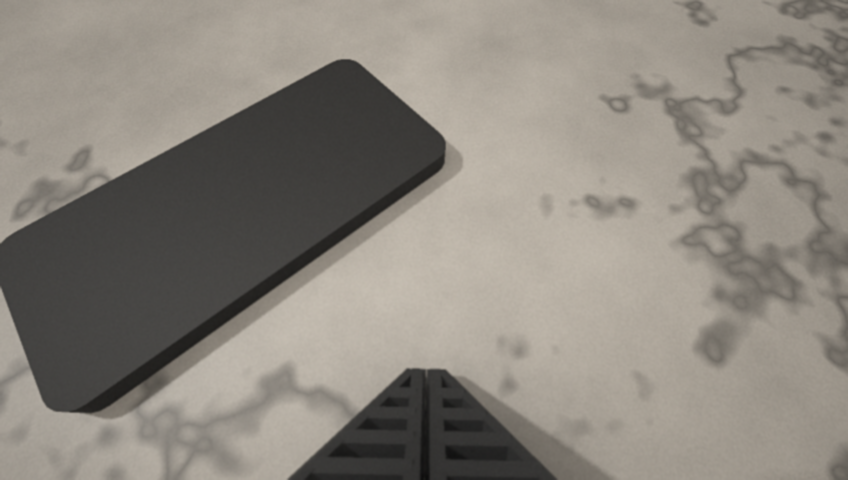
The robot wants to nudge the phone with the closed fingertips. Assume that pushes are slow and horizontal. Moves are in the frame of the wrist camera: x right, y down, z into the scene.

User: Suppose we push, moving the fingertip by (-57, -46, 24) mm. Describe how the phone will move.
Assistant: It slides along with almost no turn.
